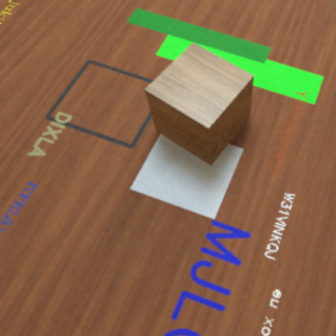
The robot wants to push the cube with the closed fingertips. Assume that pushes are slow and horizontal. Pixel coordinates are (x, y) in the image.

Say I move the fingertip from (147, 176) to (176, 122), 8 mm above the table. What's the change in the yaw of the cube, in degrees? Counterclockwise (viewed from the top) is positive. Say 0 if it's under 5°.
-11
